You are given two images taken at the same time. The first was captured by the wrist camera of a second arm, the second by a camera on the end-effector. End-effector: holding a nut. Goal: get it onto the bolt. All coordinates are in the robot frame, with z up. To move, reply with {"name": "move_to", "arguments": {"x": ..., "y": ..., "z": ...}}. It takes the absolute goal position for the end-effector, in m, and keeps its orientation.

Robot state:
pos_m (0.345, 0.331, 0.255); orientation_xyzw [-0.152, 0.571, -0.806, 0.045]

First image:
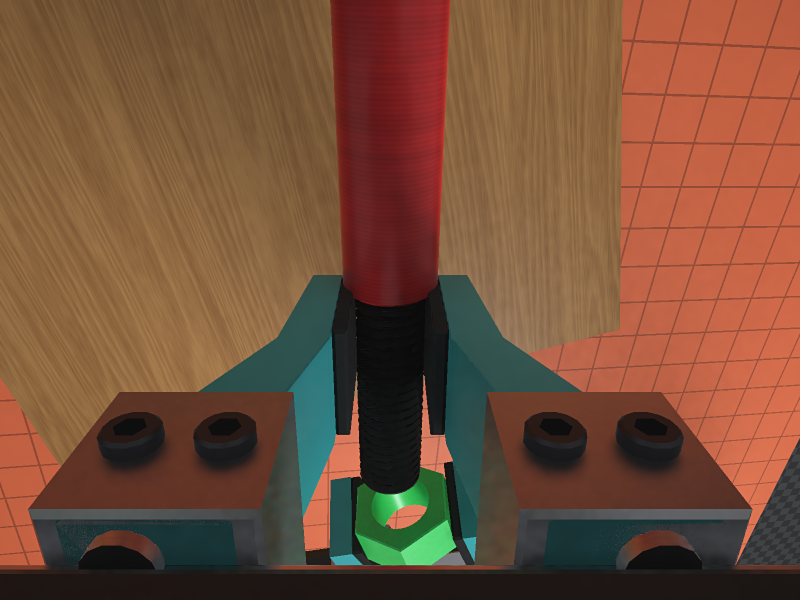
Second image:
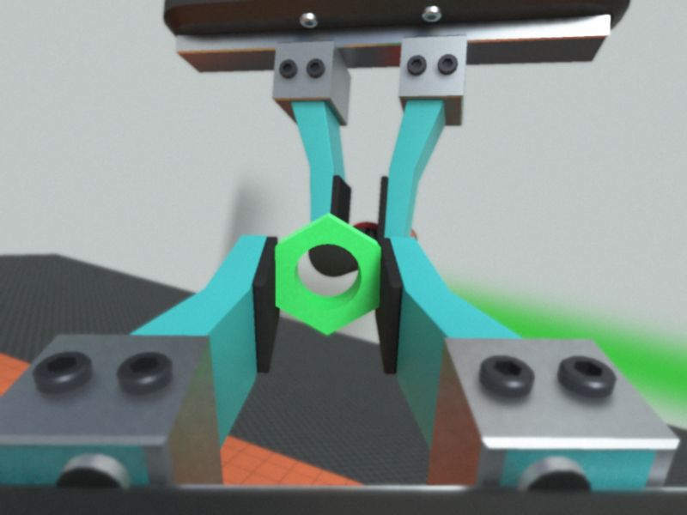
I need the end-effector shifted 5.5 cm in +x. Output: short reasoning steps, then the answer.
Now at (0.345, 0.331, 0.255)
Move by (0.055, 0.000, 0.000)
x: 0.345 + 0.055 = 0.400
y: 0.331 + 0.000 = 0.331
z: 0.255 + 0.000 = 0.255
So: {"name": "move_to", "arguments": {"x": 0.400, "y": 0.331, "z": 0.255}}
